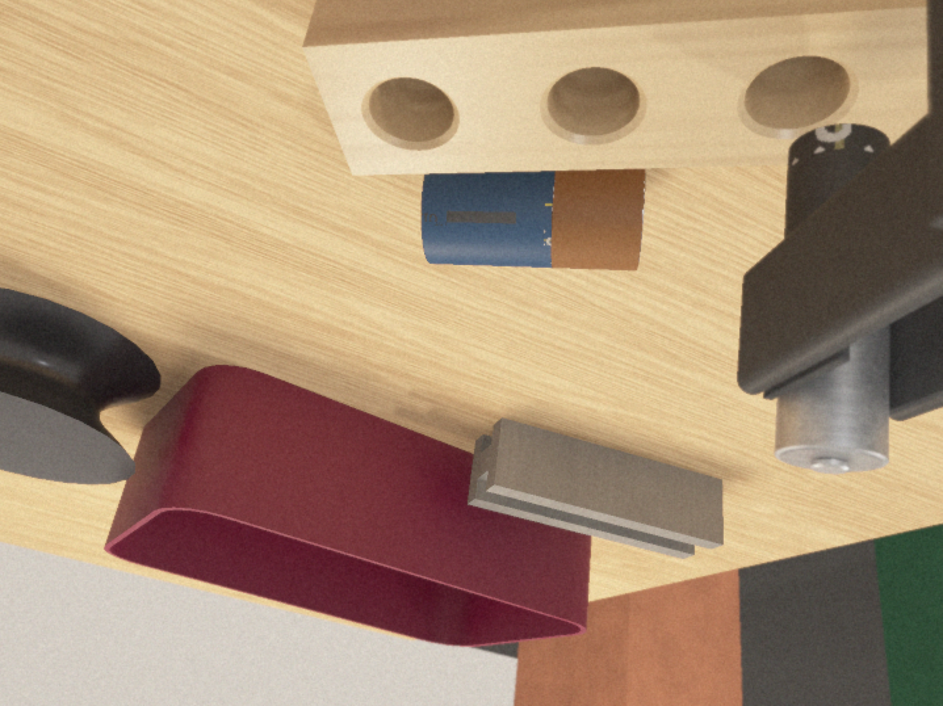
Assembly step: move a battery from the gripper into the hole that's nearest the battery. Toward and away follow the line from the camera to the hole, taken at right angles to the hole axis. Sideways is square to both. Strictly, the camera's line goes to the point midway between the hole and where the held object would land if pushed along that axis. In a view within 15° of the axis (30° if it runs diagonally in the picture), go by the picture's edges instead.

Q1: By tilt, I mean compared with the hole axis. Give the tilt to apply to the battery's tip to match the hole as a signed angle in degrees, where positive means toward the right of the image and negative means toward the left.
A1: -5.8°
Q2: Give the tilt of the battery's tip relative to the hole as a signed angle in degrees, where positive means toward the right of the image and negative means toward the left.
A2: +5.8°
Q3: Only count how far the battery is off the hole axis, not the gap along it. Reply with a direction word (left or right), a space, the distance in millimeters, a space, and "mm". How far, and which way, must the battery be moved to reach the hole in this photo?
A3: left 5.2 mm
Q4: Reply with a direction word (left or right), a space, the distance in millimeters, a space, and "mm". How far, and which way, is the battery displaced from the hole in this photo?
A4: right 5.2 mm
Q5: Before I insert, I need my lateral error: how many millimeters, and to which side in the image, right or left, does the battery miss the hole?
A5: 5.2 mm, right
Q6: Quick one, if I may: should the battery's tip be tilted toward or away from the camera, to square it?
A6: Away
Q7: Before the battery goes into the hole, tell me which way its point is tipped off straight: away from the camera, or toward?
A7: Toward
